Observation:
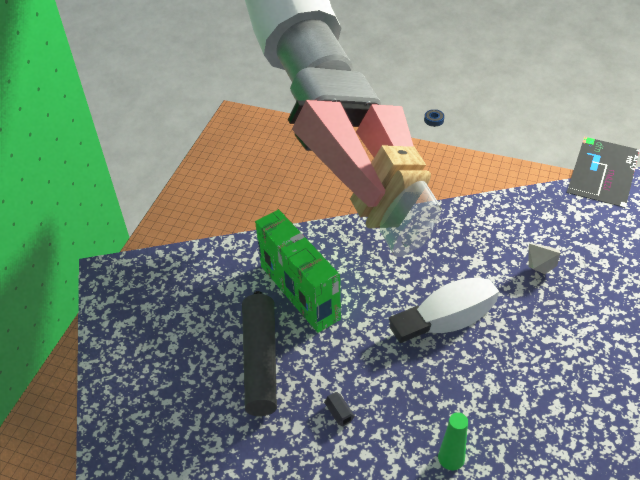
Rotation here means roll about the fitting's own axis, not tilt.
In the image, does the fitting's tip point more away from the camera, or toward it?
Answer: Toward
